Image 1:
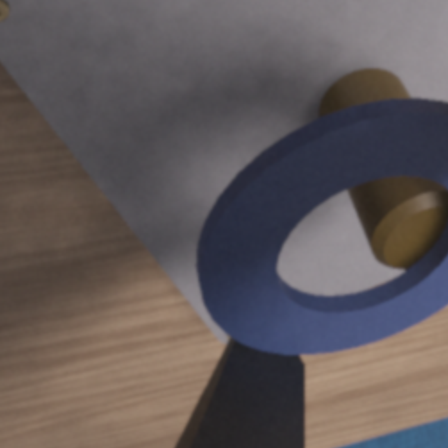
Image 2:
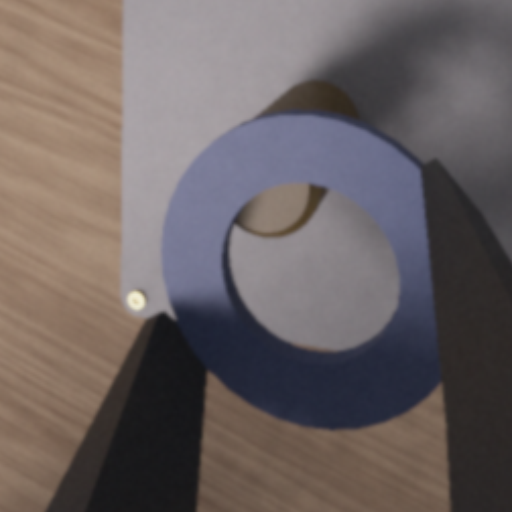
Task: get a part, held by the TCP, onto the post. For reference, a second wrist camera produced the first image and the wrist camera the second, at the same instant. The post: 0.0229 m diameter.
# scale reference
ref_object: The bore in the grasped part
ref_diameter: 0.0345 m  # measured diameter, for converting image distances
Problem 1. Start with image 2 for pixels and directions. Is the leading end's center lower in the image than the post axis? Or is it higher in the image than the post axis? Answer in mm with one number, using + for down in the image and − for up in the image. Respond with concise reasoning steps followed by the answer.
Leading end at [313, 263], post at [262, 185]
Gap along the axis ≈ 2.5 mm
Pushed straight on, it lands at [316, 257]
Its miss has a component of 66.1 px down in the image
Scale that way ≈ 4.97 px/mm
Offset = 66.1 / 4.97 = 13.3 mm
Answer: 13.3

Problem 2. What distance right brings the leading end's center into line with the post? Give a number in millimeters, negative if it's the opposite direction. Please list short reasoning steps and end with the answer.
Leading end at [313, 263], post at [262, 185]
Gap along the axis ≈ 2.5 mm
Pushed straight on, it lands at [316, 257]
Its miss has a component of 54.5 px right
Scale that way ≈ 4.94 px/mm
Offset = 54.5 / 4.94 = 11.0 mm
Answer: -11.0

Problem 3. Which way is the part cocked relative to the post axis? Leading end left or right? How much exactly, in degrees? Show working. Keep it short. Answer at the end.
Leading end at [313, 263]
10 mm back along its center line: [297, 289]
If it were straight, that would be at [299, 289]
The difference has a component of 1.8 px left
At about 5.46 px/mm, that's 1.8 / 5.46 = 0.3 mm
Its back end leans asin(0.3 / 10) = 2° that way, so its leading end points right
Answer: 2° right
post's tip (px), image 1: [428, 239]
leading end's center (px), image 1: [365, 232]
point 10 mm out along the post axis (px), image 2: [245, 205]
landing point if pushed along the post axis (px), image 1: [361, 222]

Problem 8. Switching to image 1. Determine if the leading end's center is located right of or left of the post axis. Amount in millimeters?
10.4 mm left

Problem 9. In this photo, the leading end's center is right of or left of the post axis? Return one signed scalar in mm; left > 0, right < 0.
10.4
